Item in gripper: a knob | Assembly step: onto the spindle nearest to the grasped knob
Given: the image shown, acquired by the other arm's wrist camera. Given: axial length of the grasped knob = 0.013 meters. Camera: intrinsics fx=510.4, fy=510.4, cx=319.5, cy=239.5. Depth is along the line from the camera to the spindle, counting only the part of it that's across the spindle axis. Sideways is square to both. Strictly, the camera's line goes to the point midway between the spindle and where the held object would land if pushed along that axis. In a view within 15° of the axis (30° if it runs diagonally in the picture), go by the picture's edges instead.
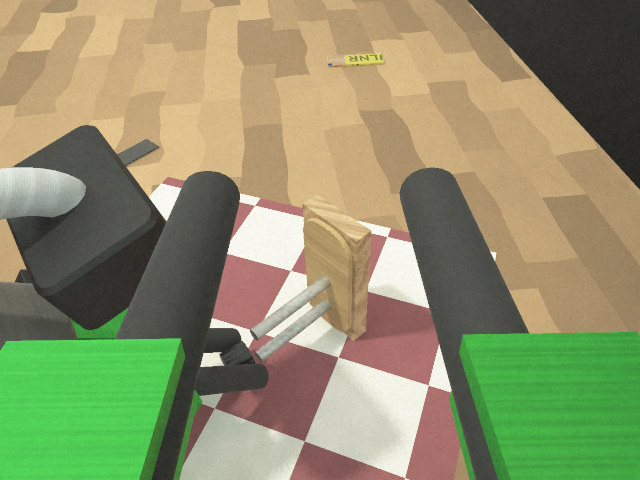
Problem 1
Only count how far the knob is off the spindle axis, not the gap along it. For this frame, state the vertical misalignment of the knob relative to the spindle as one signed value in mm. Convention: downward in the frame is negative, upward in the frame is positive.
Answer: +4.5 mm
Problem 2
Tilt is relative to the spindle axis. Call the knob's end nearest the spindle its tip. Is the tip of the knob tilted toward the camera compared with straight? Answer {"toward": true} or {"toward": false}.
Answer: {"toward": true}
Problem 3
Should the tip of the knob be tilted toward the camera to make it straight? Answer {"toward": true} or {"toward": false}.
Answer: {"toward": false}
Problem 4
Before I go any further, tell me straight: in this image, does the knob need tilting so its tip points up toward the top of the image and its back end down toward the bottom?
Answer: Yes
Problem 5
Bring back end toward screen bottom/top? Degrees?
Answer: Toward screen bottom, 7°
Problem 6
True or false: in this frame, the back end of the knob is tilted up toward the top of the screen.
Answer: True
